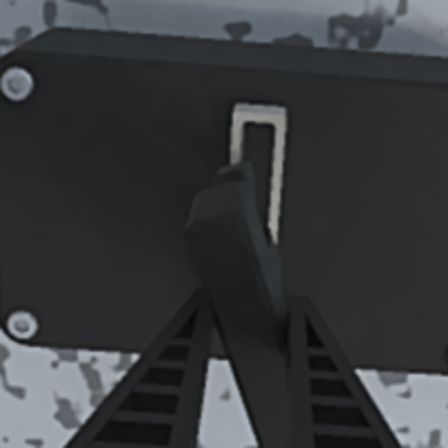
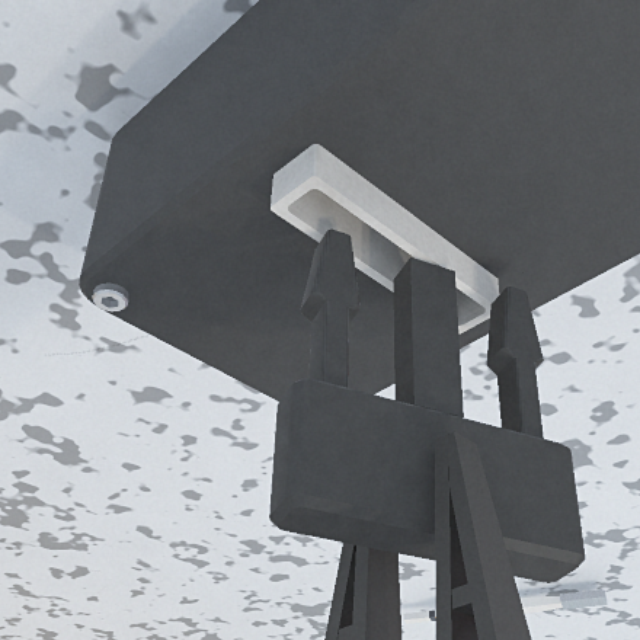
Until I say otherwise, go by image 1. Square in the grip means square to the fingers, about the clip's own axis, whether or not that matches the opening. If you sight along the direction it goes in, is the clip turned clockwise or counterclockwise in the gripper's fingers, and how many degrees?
Counterclockwise, 21 degrees

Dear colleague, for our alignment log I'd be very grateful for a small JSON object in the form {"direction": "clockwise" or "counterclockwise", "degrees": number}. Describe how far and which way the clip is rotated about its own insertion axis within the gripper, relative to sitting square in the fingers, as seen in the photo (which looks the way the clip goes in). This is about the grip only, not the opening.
{"direction": "counterclockwise", "degrees": 21}

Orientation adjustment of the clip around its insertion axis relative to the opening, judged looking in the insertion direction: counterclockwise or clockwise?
clockwise

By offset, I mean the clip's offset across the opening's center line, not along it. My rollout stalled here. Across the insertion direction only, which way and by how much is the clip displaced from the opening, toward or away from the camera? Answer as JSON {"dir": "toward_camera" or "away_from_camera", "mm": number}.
{"dir": "away_from_camera", "mm": 4.4}

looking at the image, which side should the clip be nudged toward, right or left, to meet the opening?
left
